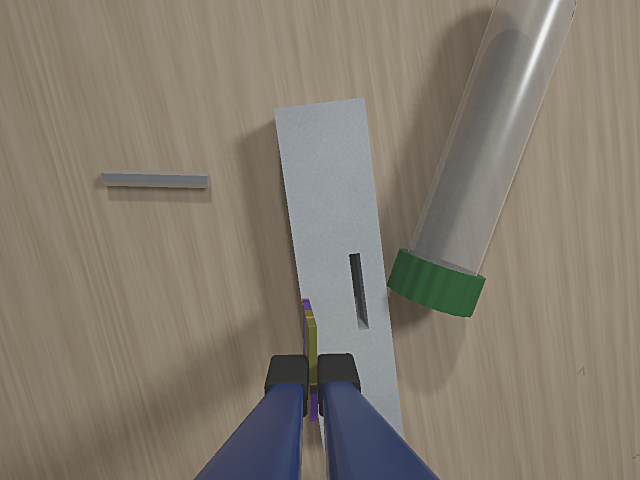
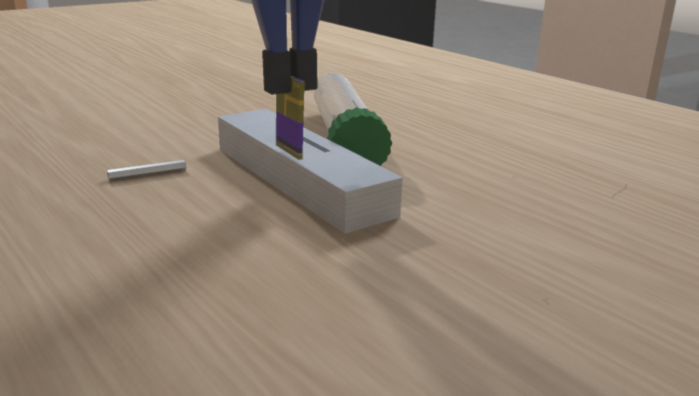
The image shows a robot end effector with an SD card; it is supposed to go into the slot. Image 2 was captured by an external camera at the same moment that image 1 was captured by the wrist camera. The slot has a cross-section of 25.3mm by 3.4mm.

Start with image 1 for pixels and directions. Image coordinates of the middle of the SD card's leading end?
[306, 335]
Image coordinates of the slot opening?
[359, 292]
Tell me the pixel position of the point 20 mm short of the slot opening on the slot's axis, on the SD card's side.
[367, 310]
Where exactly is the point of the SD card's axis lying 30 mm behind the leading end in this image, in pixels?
[312, 371]
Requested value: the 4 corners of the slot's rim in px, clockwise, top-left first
[348, 254], [359, 252], [369, 328], [358, 330]
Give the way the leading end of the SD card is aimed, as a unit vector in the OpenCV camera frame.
[-0.11, -0.08, 0.99]
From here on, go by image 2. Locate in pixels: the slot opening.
[312, 143]
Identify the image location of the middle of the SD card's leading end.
[288, 152]
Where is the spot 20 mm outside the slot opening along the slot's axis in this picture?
[312, 100]
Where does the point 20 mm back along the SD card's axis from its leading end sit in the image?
[289, 105]
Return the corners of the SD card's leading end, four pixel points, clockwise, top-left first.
[275, 145], [280, 145], [302, 159], [298, 160]
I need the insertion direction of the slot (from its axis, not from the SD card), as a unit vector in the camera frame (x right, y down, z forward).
[-0.02, 0.92, 0.40]
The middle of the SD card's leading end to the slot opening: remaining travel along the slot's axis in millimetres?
2.7 mm
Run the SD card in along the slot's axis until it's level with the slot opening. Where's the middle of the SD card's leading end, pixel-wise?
[288, 158]
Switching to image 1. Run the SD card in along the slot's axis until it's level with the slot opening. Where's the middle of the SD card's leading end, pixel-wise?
[306, 332]
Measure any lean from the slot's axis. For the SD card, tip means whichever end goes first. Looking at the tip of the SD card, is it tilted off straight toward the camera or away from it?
Away
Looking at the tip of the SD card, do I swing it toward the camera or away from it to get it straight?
Toward
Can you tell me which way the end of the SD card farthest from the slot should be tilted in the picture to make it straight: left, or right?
Left
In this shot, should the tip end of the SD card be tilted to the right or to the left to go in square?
It should be tilted to the right.
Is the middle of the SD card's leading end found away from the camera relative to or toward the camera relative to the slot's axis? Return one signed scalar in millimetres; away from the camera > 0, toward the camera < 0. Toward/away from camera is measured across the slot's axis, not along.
10.0
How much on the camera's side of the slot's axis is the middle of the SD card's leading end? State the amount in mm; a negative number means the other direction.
-10.0
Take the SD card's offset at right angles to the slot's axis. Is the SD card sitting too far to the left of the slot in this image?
Yes
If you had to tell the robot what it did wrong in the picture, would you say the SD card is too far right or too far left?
I'd say it's too far left.
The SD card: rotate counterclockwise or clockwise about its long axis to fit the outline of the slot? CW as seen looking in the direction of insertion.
counterclockwise
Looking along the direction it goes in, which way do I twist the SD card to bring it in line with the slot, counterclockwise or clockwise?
Twist it 7.0° counterclockwise.
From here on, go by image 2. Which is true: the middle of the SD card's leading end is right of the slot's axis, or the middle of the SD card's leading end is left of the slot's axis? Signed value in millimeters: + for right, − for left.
-10.4
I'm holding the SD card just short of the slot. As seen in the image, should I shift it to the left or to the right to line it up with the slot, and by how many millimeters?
To the right, 10.4 mm
